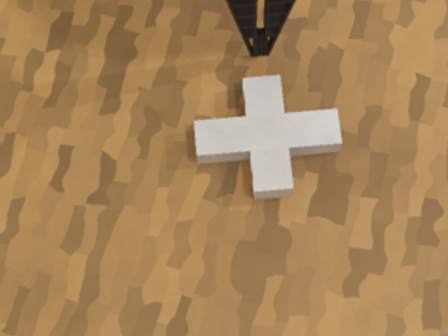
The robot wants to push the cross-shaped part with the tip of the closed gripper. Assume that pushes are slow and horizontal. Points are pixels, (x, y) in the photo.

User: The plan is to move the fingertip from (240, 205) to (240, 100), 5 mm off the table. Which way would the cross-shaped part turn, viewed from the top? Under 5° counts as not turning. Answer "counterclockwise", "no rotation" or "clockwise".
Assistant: clockwise
